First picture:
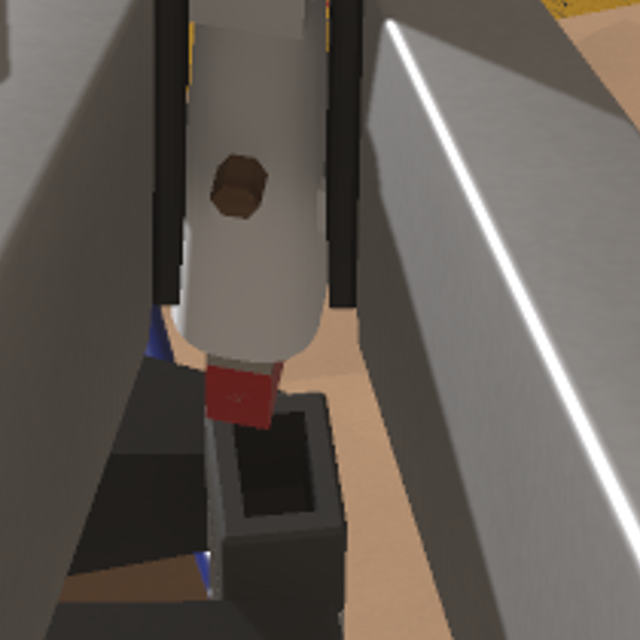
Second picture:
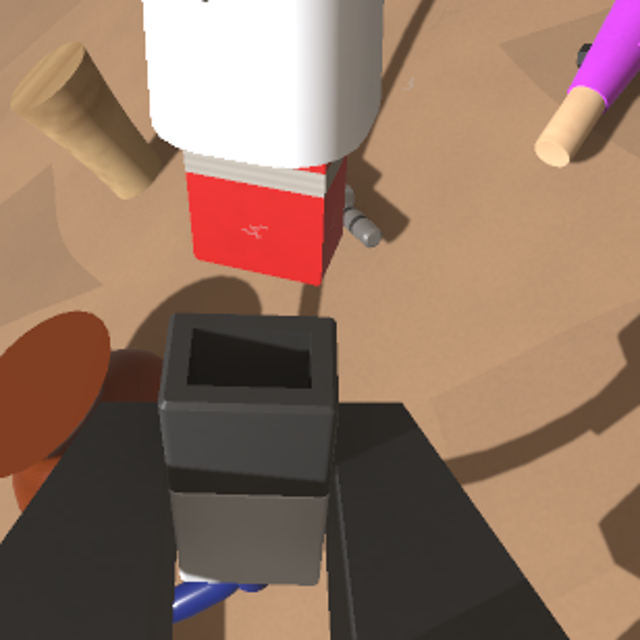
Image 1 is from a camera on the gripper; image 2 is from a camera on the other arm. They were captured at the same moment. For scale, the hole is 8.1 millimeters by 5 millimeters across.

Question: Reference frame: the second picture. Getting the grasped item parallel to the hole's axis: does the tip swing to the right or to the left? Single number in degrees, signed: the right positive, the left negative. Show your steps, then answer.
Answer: Tip at (269, 249)
10 mm back along its center line: (265, 88)
If it were straight, that would be at (271, 91)
The difference has a component of 5.9 px to the left
At about 21.19 px/mm, that's 5.9 / 21.19 = 0.3 mm
Its rear end leans asin(0.3 / 10) = 2° that way, so its tip points to the right
Answer: -2
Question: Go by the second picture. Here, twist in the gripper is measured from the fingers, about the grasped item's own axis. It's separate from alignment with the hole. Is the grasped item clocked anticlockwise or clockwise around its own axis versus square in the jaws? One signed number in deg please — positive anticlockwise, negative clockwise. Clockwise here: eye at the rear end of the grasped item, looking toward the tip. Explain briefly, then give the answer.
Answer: Across its tip, its midline runs from (208, 236) to (332, 262)
Square in the fingers, that would run from (205, 244) to (334, 255)
So it's rolled about 10° clockwise
Answer: -10
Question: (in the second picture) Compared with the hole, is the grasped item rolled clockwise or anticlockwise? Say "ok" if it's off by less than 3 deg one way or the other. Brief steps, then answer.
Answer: Across its tip, its midline runs from (208, 236) to (332, 262)
Matched to the hole, that would run from (204, 249) to (334, 249)
So it's rolled about 17° clockwise
Answer: clockwise
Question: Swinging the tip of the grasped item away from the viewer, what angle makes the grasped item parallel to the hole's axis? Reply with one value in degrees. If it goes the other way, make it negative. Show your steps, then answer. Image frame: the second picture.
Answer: If it were straight, the grasped item would be seen about 48° from end-on
It's seen about 49° from end-on
Its rear end leans 49 - 48 = 1° away from the viewer, so its tip points toward the viewer
Answer: +1
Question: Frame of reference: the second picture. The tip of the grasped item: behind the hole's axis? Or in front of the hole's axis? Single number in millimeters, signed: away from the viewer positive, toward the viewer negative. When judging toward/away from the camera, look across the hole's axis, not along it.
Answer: -2.0
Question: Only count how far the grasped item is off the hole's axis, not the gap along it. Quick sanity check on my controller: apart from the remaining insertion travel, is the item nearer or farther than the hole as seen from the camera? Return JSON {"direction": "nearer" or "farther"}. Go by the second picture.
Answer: {"direction": "nearer"}
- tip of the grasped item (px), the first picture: (247, 381)
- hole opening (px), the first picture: (274, 463)
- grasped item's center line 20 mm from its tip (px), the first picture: (254, 181)
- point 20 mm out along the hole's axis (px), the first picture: (274, 285)
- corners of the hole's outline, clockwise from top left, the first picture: (231, 417), (304, 410), (319, 510), (244, 517)
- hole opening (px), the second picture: (250, 357)
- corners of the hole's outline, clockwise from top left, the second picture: (192, 327), (311, 330), (311, 388), (186, 385)
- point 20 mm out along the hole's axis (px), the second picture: (249, 94)
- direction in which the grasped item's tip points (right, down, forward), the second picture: [0.03, 0.69, 0.73]
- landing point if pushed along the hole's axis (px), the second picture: (267, 380)
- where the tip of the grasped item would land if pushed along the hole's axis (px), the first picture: (248, 480)
